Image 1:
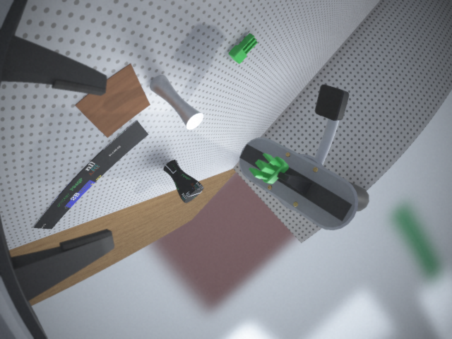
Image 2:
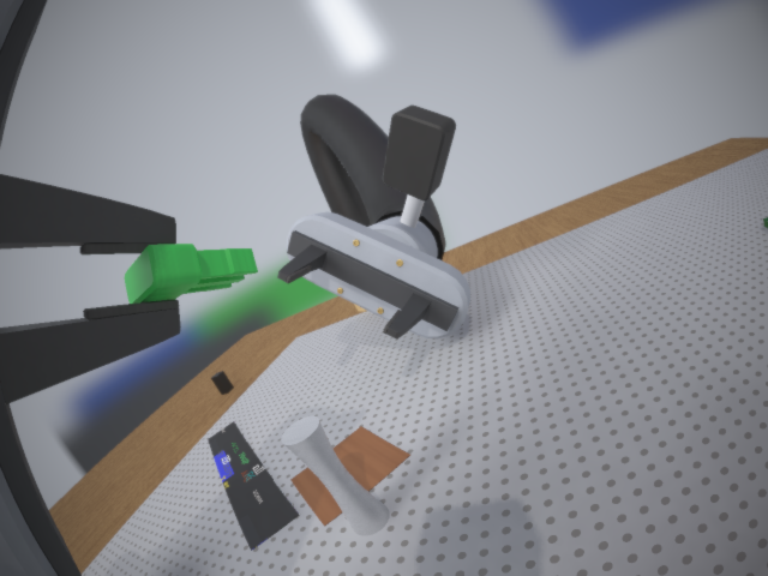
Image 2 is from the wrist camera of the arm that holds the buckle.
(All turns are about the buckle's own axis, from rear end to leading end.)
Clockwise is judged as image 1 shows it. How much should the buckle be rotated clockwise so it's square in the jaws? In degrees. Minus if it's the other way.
-18
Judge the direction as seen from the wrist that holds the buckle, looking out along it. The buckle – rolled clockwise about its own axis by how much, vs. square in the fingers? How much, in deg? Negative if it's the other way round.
-18
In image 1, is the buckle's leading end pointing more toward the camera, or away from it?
Toward
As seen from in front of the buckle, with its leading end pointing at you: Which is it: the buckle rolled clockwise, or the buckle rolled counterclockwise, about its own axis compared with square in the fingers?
Clockwise
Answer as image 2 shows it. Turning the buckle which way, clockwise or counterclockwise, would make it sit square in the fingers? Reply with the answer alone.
Clockwise
